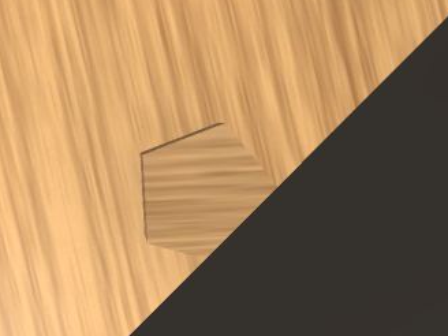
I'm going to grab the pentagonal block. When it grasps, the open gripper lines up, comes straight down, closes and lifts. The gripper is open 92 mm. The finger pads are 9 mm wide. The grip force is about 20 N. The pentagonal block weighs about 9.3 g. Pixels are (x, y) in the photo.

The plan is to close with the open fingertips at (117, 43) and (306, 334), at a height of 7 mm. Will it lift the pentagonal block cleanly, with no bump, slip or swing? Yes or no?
Yes
